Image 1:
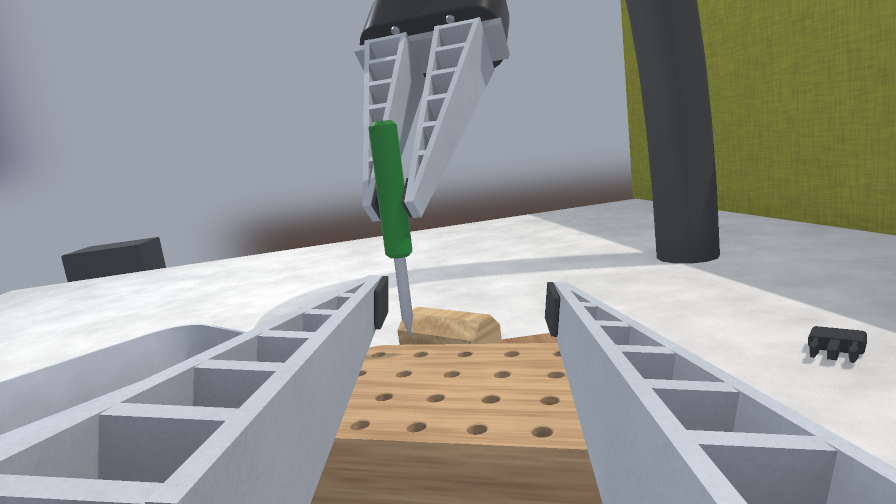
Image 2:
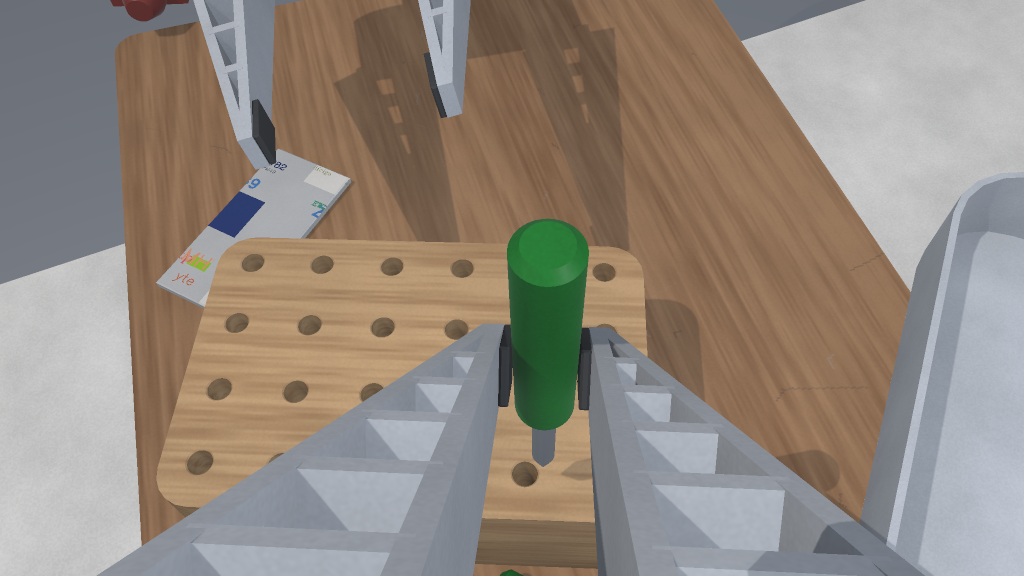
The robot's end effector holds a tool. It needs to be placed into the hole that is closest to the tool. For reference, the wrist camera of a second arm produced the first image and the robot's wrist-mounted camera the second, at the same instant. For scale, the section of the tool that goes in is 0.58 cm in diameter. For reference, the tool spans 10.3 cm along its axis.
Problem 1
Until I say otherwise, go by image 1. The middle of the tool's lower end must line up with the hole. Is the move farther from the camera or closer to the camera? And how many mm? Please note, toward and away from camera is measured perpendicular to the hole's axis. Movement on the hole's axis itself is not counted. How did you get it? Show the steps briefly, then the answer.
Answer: Image 1: tip at x=409, y=334, hole at x=420, y=354
Image 2: tip at x=543, y=465, hole at x=524, y=473
Let g be the gap along the axis, d the offset away from image 1's camera, and s the offset to the right in image 1
s ≈ -4.0 mm
In image 1 it looks 10.4 mm out along the axis: 0.94 g + 0.35 d = 10.4
In image 2 it looks 2.0 mm out along the axis: 0.36 g - 0.88 d - 0.31 s = 2.0
Solving: g = 9.9 mm, d = 3.2 mm
Answer: closer, 3.2 mm

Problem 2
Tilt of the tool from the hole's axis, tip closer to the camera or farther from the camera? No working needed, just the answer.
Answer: closer

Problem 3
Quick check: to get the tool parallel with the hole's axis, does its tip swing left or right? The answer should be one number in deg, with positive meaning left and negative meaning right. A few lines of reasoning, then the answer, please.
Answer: Tip at x=409, y=334
50 mm back along its center line: x=396, y=234
If it were straight, that would be at x=395, y=235
The difference has a component of 1.5 px right
At about 2.09 px/mm, that's 1.5 / 2.09 = 0.7 mm
Its top leans asin(0.7 / 50) = 1° that way, so its tip points left
Answer: -1
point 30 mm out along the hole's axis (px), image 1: x=412, y=295
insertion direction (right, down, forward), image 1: [0.12, 0.97, 0.19]
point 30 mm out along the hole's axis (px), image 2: x=523, y=428
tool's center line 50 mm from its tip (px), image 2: x=544, y=385
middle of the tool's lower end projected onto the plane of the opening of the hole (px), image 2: x=542, y=478
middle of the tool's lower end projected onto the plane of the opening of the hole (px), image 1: x=412, y=353
